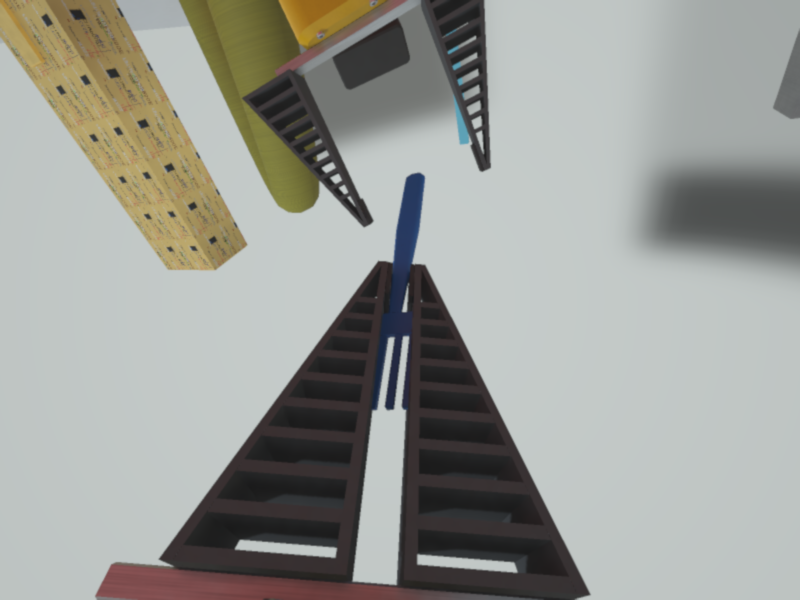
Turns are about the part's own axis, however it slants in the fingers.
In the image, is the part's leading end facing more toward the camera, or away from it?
Away
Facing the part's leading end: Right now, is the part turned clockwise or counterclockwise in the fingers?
Clockwise
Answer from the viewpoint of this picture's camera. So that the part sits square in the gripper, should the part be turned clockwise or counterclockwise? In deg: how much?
Clockwise, 18 deg
